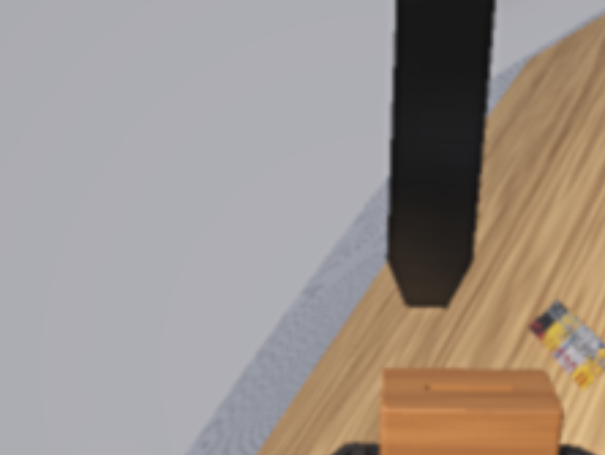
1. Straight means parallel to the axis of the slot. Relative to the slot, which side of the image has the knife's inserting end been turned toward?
Left
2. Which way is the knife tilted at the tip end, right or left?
Left
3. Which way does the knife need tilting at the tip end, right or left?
Right
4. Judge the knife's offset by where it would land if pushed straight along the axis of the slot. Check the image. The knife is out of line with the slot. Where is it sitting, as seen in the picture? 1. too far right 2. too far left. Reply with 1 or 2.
2
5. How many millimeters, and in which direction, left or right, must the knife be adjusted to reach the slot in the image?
7.2 mm, right
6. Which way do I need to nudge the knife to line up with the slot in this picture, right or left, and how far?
Right, 7.2 mm
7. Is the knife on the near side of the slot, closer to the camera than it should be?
No
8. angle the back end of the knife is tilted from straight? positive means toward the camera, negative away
+11°
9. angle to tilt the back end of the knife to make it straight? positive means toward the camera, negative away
-11°
